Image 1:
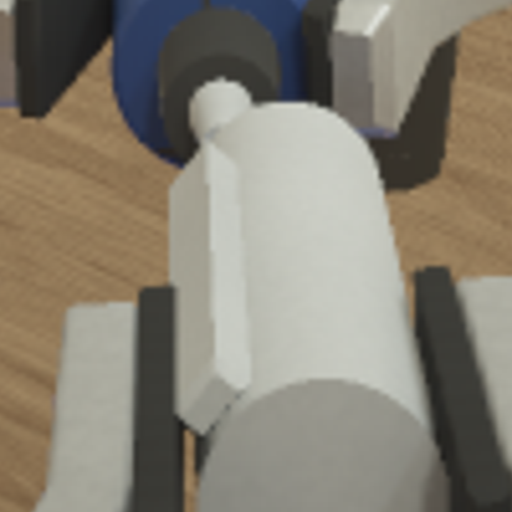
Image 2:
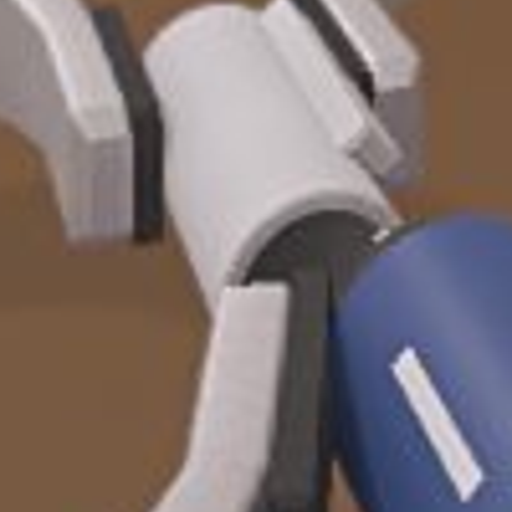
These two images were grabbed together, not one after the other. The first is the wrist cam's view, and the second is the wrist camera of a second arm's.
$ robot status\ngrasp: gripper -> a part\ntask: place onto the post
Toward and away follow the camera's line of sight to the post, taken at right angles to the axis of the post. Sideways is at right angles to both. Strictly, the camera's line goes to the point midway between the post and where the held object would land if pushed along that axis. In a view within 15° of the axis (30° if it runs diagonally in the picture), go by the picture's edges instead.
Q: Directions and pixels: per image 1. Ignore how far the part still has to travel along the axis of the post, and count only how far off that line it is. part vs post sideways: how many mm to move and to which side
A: 4.1 mm, left
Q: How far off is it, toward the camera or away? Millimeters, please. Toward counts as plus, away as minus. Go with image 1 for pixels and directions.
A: -3.1 mm
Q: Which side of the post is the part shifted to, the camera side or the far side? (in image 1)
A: The far side, 3.1 mm.
